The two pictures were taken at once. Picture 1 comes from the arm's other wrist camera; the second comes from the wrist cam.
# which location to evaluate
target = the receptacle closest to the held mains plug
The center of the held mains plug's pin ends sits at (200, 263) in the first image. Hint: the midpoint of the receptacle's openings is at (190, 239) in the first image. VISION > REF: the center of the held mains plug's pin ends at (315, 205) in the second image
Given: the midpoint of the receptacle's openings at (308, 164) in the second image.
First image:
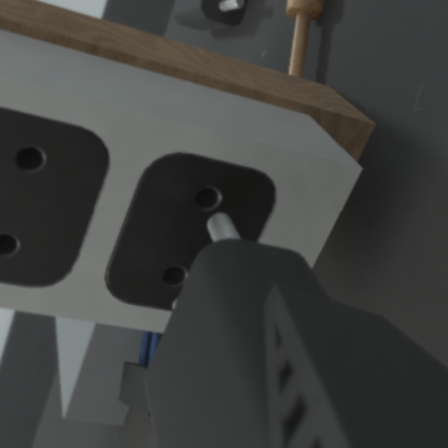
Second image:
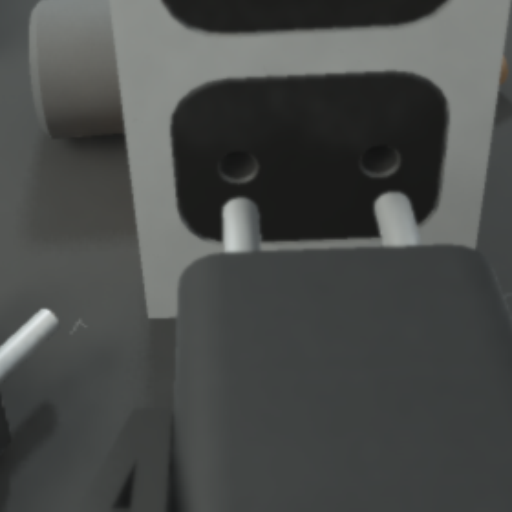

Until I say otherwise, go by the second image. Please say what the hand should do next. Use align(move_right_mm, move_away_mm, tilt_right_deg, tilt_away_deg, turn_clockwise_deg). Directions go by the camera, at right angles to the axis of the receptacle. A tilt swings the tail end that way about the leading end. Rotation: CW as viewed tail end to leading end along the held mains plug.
align(0.0, -0.1, 0, 0, 0)
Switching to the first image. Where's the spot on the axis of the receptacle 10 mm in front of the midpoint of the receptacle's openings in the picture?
(202, 270)
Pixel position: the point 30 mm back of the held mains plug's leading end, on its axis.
(248, 392)
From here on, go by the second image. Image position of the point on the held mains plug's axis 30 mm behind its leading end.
(350, 418)
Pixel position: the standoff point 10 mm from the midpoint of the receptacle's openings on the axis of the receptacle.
(317, 216)
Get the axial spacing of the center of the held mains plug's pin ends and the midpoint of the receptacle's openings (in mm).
8.0 mm
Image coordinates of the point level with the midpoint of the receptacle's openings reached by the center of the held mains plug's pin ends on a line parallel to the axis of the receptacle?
(308, 164)
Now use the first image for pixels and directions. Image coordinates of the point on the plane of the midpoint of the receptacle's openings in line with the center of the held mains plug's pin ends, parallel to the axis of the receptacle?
(191, 239)
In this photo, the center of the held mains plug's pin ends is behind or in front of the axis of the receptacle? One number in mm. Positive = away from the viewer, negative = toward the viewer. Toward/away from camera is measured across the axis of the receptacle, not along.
0.0
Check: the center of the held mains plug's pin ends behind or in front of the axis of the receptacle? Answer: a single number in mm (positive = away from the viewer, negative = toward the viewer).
0.0
